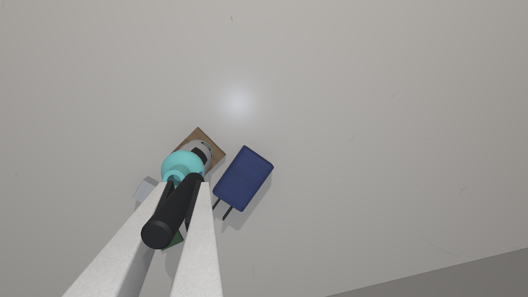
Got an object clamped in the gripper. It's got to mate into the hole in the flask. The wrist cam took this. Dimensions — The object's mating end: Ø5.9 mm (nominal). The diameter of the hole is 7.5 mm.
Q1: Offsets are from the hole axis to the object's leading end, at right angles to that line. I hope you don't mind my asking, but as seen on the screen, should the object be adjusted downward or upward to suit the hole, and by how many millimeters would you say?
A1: Downward, 5 mm
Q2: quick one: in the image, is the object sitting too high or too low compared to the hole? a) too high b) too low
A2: a
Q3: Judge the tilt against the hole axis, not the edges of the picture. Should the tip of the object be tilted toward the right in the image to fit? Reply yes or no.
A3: no
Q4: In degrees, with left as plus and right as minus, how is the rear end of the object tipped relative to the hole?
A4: +5°
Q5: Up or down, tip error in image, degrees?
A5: Up 5°
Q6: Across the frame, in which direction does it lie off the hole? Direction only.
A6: right
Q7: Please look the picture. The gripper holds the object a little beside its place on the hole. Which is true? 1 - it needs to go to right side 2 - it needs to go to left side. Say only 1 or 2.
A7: 2
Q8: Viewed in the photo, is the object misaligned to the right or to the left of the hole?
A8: Right
